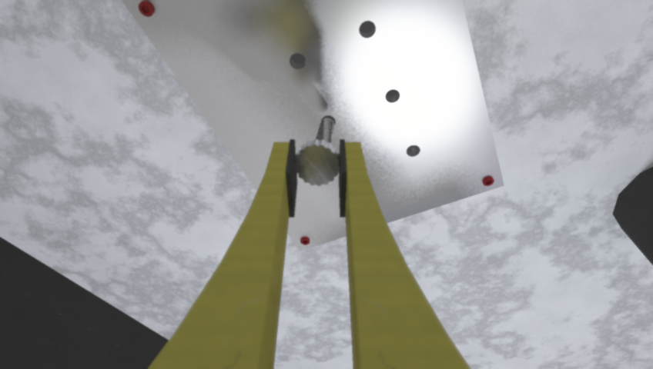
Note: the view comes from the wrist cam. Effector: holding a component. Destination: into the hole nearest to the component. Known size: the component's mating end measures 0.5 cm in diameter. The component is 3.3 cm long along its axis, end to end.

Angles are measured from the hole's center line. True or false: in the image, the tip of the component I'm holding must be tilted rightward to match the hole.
False

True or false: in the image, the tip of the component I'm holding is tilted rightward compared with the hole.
True

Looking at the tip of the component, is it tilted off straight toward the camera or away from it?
Away

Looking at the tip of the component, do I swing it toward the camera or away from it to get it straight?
Toward

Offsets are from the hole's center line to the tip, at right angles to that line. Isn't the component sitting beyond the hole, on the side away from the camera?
No
